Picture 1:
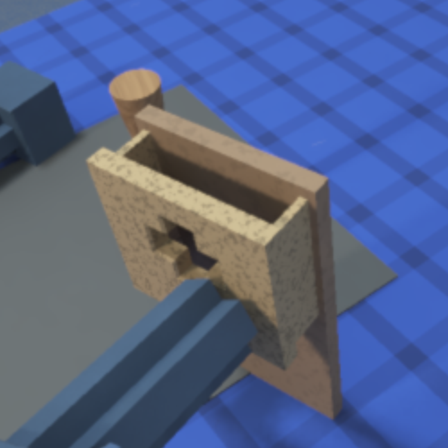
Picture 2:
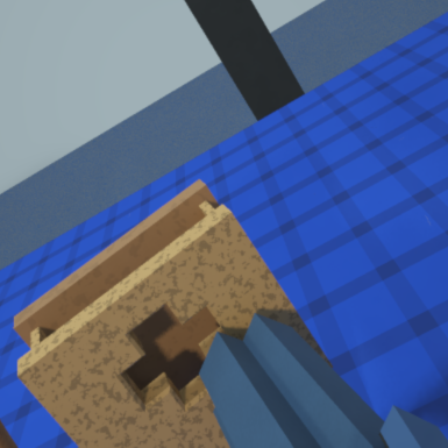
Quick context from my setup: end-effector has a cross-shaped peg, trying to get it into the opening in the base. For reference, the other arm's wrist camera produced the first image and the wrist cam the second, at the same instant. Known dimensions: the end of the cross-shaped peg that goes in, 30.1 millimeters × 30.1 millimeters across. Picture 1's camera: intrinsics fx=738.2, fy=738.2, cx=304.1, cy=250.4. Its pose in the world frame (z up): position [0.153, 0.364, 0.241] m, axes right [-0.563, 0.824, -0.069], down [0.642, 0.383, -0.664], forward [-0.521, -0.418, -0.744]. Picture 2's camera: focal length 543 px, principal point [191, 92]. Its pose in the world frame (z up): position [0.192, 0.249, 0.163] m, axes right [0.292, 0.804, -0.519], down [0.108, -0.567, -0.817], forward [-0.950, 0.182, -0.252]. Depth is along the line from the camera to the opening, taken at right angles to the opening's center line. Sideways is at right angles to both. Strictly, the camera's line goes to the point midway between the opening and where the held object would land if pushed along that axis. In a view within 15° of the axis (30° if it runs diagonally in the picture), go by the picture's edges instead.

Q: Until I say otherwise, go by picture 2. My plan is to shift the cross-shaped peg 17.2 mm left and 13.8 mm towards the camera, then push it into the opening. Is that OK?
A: No. Tilt the cross-shaped peg's rear end 7° away from the camera, pivoting on its tip. Turn it 31° clockwise, as seen from its rear end. Then make that move, and guide it straight in.

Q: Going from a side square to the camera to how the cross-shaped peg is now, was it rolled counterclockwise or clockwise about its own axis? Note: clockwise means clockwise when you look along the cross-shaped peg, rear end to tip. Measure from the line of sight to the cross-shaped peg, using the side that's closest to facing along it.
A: counterclockwise

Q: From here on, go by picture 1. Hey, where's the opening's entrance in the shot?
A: [184, 256]

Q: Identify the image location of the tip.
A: [219, 315]

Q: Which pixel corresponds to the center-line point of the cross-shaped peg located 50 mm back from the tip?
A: [110, 422]

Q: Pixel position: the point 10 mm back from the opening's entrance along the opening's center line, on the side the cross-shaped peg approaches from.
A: [164, 276]

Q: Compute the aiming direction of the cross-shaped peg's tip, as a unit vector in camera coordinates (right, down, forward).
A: [0.56, -0.56, 0.61]

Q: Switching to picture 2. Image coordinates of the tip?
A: [253, 368]

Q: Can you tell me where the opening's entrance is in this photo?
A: [176, 357]

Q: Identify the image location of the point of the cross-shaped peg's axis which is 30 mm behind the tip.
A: [296, 431]

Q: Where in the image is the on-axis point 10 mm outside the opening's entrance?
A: [186, 378]

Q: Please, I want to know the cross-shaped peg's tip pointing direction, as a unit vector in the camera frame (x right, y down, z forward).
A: [-0.24, 0.00, 0.97]

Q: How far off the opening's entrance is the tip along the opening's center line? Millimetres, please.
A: 5.2 mm

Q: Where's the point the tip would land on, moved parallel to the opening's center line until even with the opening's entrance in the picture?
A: [246, 358]

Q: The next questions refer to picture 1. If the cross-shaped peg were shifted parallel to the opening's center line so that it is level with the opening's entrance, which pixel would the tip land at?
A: [228, 305]
